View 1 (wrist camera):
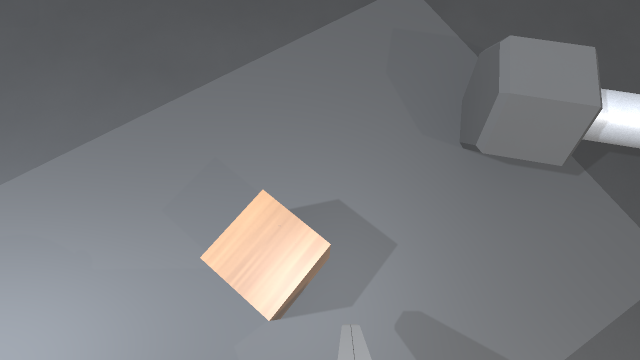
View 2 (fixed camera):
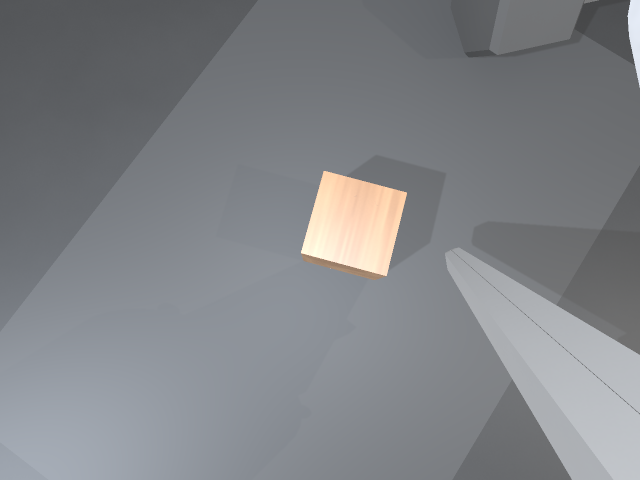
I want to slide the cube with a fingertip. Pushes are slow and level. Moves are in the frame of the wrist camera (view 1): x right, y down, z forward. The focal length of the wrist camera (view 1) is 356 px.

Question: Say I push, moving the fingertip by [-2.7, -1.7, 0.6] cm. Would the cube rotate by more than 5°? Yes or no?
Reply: Yes

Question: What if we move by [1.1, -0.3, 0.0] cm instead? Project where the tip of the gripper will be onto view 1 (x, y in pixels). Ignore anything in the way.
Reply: [379, 324]

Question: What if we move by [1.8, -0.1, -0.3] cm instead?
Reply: [400, 333]
